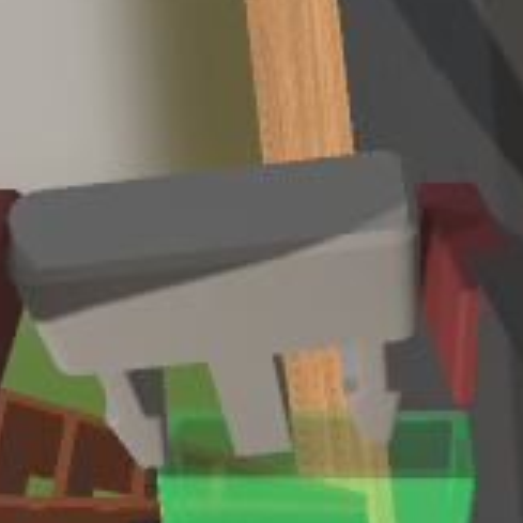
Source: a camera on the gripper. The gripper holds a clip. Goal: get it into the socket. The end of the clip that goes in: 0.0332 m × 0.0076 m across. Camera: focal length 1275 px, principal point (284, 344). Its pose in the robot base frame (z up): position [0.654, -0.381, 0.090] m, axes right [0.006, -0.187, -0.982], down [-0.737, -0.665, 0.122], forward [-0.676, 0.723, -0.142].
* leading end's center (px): (263, 426)
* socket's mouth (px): (315, 442)
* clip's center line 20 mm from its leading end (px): (242, 342)
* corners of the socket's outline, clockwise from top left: (178, 417), (452, 419), (458, 468), (174, 466)
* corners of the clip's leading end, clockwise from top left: (139, 411), (385, 385), (392, 442), (139, 468)
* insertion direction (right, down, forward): [0.00, 0.74, 0.68]
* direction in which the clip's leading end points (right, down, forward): [0.10, 0.50, 0.86]
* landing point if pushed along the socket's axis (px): (263, 443)
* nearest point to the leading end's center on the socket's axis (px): (316, 426)
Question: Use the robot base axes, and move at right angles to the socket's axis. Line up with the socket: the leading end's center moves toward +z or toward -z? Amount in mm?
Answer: 6.2 mm -z
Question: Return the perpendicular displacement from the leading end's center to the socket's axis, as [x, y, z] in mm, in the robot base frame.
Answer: [0.0, -1.1, -6.2]
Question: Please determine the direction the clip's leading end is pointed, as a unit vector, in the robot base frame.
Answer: [-0.95, 0.27, -0.16]
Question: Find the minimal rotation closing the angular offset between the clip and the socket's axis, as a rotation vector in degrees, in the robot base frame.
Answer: [0, 9, 16]
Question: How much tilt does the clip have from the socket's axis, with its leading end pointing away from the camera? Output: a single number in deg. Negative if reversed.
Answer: 17
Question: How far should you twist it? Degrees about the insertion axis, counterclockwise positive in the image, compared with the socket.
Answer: -4
